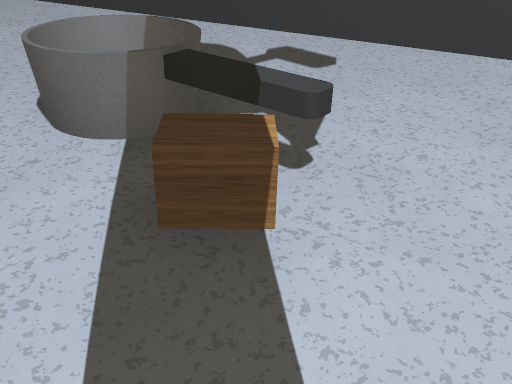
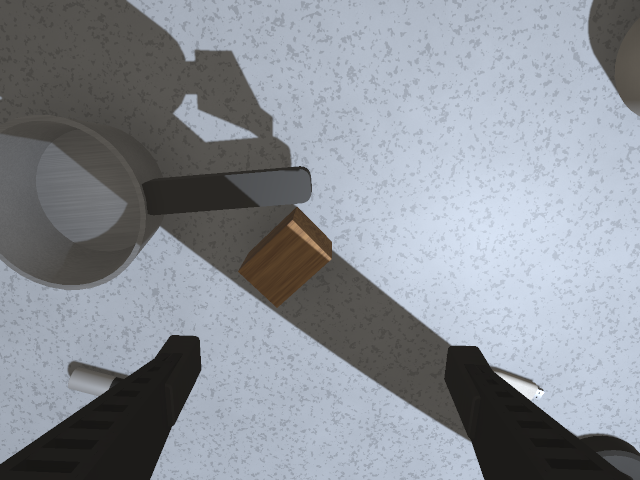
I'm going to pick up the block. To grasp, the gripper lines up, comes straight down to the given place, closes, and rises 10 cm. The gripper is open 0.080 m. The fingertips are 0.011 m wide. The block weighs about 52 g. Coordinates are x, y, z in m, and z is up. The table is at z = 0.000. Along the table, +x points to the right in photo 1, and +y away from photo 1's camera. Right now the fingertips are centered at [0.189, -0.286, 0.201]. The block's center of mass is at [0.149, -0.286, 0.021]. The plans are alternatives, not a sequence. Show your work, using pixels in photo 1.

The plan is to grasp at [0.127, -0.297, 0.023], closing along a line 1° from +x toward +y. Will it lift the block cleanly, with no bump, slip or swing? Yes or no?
Open fingertips: [80, 173] and [256, 175]
Their height above the table: 0.023 m
Way in: a finger hits the block at [261, 145].
Answer: No

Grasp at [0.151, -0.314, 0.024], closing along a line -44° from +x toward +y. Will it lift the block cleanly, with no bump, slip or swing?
Open fingertips: [161, 163] and [289, 231]
Their height above the table: 0.024 m
Way in: a finger hits the block at [168, 124].
Answer: No.

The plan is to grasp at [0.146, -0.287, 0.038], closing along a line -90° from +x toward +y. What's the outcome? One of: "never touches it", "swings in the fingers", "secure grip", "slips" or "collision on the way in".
Open fingertips: [216, 107] and [203, 179]
Their height above the table: 0.038 m
Way in: clear.
The fingers overlap it by 0.004 m from their tips.
Width at the pads: 0.038 m
Once gripped, the pads press on it head-on.
Weight: about 52 g
Center of mass: [217, 169], 0.003 m horizontally from the middle of where it's gripped
The pads can hold that.
Answer: secure grip
